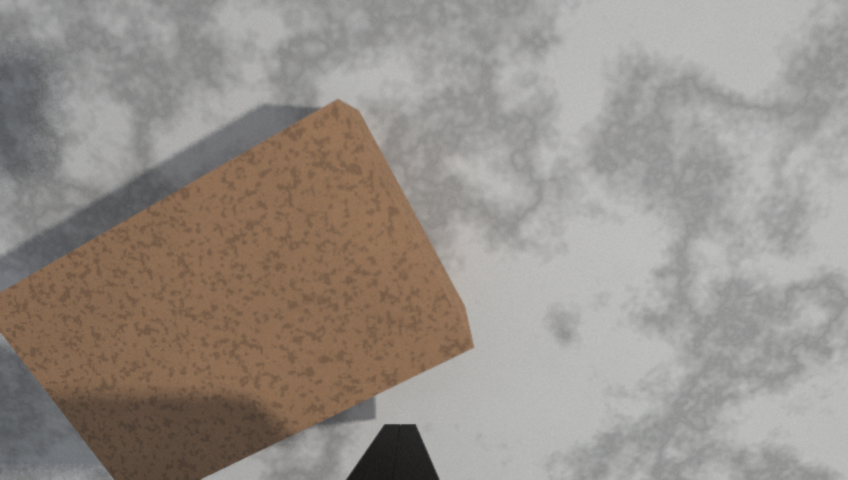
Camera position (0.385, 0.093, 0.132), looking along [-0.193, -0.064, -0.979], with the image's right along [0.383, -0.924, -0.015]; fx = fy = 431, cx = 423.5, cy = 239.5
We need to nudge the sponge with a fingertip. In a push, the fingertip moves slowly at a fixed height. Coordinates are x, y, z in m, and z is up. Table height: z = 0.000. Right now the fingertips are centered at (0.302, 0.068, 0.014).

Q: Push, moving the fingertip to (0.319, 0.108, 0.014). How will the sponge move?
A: It slides along with almost no turn.

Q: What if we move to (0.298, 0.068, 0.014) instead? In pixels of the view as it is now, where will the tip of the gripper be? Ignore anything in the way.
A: (395, 445)

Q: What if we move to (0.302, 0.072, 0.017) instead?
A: (387, 436)

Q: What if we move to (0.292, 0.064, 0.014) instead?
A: (402, 465)

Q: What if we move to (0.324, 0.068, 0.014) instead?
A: (428, 373)
